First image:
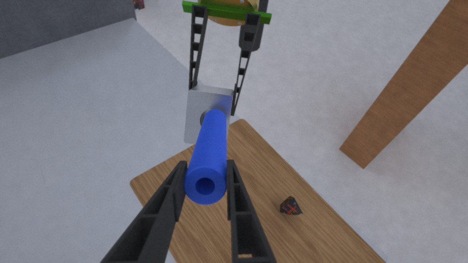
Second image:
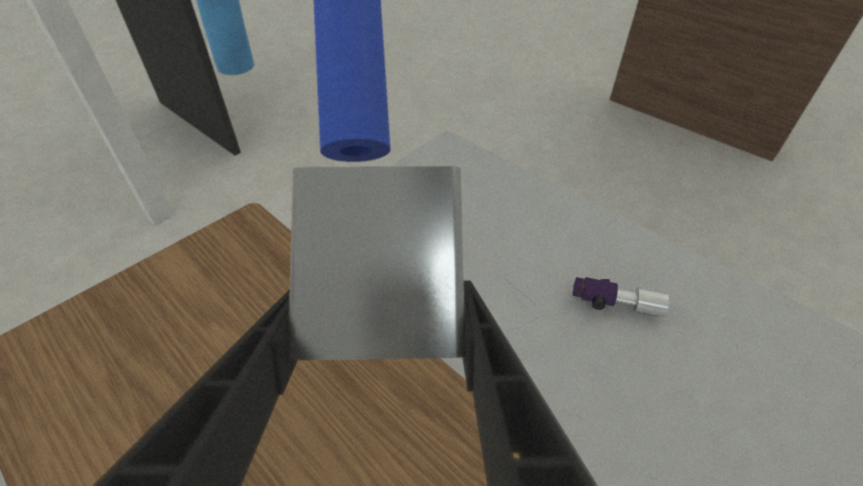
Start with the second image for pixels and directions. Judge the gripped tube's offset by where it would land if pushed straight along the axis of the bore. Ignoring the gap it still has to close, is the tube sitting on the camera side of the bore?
Yes

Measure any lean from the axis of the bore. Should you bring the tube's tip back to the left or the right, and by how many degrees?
The left, 3°

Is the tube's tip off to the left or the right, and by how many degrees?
The right, 3°

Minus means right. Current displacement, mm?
4.3 mm

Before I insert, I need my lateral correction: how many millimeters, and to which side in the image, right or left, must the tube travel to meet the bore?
4.3 mm, right

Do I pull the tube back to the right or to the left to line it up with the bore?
right
